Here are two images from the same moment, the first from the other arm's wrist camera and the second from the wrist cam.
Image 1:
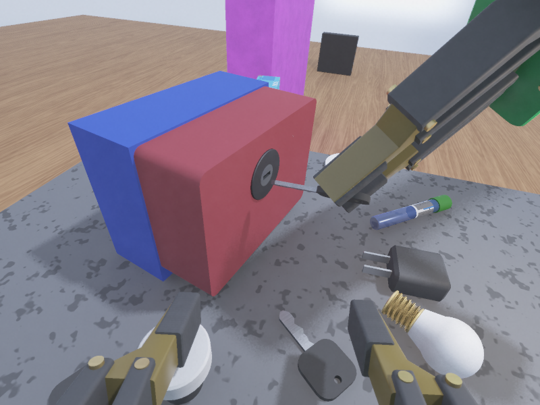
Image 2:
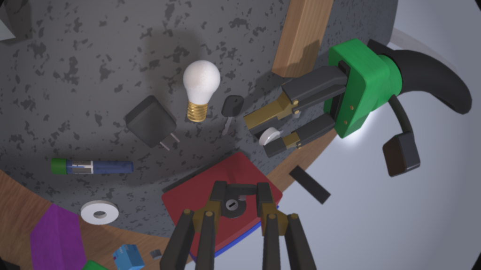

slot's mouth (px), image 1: [266, 175]
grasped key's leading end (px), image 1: [272, 182]
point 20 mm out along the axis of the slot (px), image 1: [296, 186]
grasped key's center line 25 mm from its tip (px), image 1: [316, 190]
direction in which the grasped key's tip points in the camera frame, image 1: [-0.92, -0.19, 0.35]
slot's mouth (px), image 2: [232, 204]
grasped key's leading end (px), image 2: [242, 199]
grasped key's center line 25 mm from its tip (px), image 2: [241, 194]
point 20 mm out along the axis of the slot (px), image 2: [231, 198]
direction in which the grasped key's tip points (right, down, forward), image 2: [0.03, 0.58, 0.81]
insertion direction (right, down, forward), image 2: [-0.01, 0.71, 0.70]
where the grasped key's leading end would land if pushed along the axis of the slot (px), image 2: [242, 202]
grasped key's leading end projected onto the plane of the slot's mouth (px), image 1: [257, 176]

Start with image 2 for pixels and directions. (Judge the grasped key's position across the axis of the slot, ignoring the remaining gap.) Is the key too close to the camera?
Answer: No.

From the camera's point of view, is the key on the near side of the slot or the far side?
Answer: The far side.

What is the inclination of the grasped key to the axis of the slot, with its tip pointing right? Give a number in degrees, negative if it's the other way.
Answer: 2.2

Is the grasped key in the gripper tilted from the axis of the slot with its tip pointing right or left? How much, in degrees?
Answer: 2.2° right

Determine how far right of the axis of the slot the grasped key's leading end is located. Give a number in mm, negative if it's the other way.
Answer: 11.3

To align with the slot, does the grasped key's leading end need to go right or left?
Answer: left

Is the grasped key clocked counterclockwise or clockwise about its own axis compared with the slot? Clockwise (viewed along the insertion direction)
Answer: clockwise

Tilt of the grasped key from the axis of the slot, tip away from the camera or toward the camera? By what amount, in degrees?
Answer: 9.5° away

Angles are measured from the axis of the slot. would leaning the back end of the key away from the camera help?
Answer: yes

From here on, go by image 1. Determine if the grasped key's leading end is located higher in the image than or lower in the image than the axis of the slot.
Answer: lower

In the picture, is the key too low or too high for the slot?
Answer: It's too low in the picture.

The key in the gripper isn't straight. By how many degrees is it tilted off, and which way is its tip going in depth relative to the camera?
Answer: 2.0°, tip toward the camera
